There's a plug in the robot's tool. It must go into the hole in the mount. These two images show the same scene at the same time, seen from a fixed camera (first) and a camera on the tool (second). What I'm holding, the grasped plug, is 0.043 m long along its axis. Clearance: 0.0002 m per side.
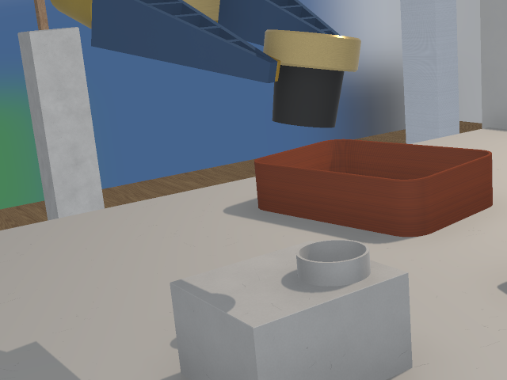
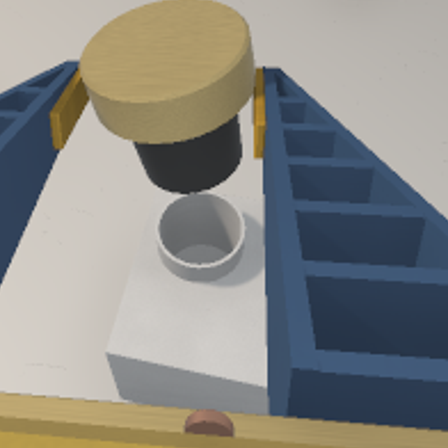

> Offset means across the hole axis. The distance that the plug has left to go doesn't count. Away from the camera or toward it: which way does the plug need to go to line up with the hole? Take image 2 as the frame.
away
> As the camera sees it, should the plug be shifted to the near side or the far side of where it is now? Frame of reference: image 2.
the far side
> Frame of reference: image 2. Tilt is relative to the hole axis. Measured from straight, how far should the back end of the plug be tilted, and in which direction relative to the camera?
6°, toward the camera
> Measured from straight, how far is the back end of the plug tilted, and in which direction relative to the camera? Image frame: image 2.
6°, away from the camera
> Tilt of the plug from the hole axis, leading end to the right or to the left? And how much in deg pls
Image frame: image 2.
9 degrees right
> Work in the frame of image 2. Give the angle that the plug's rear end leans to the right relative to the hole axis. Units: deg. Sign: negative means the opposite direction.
-9
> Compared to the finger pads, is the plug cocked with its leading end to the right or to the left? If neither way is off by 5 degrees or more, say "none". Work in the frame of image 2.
Right
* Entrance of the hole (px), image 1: [332, 250]
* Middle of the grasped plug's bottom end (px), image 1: [303, 123]
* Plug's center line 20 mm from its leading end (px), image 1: [307, 82]
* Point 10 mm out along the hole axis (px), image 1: [331, 231]
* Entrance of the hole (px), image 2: [200, 227]
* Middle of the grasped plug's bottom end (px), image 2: [192, 155]
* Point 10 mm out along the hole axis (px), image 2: [199, 213]
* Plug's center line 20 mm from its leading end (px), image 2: [179, 107]
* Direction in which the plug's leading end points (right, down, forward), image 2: [0.20, 0.75, 0.63]
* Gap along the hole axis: 63 mm
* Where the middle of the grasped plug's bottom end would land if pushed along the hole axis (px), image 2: [197, 258]
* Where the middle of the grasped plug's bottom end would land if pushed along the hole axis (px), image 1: [312, 245]
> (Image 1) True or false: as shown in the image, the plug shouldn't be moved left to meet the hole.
True
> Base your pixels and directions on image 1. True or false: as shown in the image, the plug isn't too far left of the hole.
False
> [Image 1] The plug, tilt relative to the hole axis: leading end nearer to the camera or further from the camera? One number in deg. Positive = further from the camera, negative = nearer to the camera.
-3
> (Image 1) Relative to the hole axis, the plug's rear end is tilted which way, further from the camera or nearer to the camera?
Further
